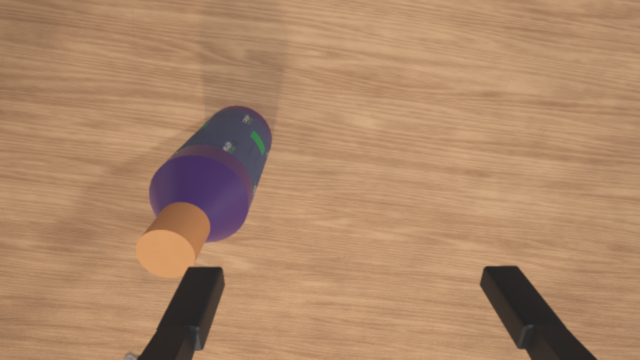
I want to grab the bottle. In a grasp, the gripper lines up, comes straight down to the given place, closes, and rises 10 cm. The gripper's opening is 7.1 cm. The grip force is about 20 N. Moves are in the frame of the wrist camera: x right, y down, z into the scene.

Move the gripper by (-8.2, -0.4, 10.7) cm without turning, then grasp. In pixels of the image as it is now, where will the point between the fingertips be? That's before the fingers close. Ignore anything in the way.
(192, 218)

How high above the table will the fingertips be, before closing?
14.6 cm

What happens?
It's held firmly, and lifts cleanly.
